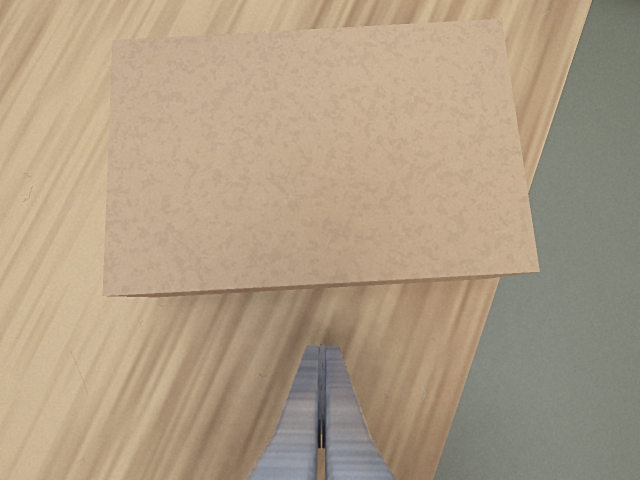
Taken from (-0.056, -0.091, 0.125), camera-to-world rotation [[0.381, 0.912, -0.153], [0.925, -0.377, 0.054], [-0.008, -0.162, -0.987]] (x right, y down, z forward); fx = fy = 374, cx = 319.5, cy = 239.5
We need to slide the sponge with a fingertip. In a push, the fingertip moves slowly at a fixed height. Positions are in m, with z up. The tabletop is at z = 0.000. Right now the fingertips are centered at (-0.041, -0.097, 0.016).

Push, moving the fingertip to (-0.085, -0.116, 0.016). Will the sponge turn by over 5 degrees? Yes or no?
Yes

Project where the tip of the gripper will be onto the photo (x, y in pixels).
(206, 242)
